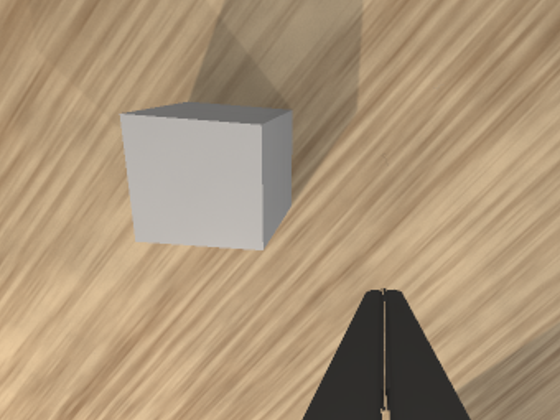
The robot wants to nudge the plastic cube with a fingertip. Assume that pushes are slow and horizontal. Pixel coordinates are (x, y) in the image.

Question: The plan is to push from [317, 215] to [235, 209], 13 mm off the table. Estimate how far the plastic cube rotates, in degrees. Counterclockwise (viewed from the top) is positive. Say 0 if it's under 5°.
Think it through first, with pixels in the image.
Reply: In the image, it goes mostly left.
The center of mass is at [222, 168]. Projected to the push's height, it's at [232, 162].
The push's line passes below the center of mass.
Pushing left, below the center of mass, turns it clockwise.
Answer: -45
